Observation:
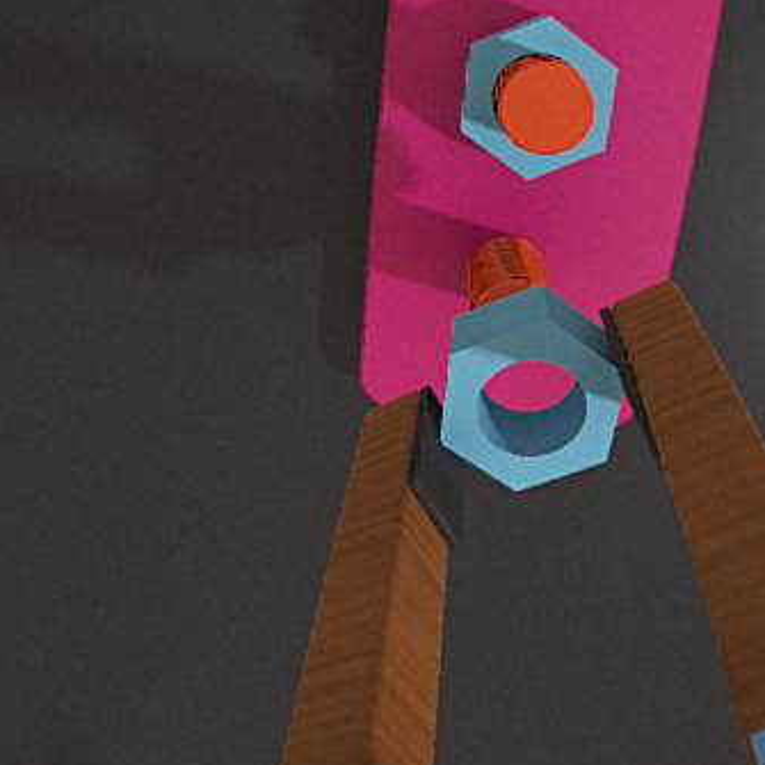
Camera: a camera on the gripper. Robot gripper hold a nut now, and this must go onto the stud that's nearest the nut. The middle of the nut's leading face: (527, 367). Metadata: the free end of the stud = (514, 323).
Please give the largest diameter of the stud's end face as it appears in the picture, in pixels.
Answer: 83
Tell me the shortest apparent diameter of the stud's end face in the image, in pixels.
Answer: 76
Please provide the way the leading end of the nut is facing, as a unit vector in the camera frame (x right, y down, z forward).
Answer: [0.05, -0.50, 0.87]
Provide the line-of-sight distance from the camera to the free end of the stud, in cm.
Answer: 17.4 cm
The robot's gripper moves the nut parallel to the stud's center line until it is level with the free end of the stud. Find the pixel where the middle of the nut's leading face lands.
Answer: (522, 337)
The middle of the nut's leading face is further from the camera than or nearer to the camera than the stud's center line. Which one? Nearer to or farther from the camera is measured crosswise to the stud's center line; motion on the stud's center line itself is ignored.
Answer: further
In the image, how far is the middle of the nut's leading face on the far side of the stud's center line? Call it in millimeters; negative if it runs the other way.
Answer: 4
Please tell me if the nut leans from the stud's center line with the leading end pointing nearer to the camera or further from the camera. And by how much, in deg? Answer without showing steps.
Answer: 0.6° nearer
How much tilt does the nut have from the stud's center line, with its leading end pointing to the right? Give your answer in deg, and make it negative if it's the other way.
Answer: 1.8
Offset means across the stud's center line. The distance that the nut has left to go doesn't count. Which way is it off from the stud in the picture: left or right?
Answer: Right
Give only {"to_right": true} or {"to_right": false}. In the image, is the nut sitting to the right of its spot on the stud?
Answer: {"to_right": true}
